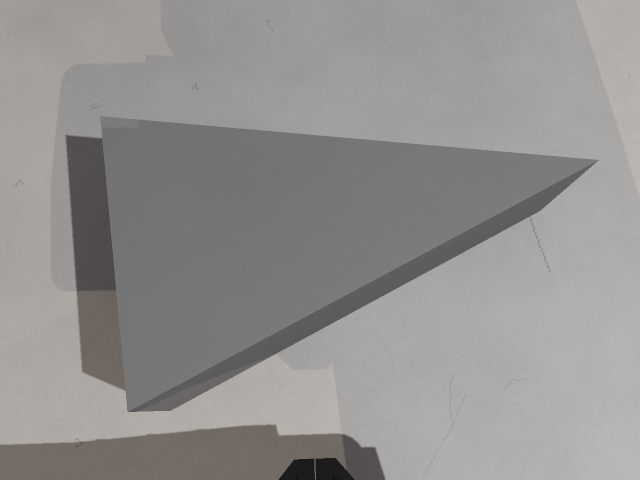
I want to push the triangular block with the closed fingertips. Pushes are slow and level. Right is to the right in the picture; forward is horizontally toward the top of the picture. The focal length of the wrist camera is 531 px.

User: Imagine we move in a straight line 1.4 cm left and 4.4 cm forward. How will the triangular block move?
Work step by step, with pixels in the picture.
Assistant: The push goes from [315, 468] to [251, 251].
In the picture, it goes mostly up.
The center of mass is at [285, 241]. Projected to the push's height, it's at [284, 236].
The push's line passes left of the center of mass.
Pushing up, left of the center of mass, turns it clockwise.
Answer: It slides, and turns clockwise by about 20° (seen from above).
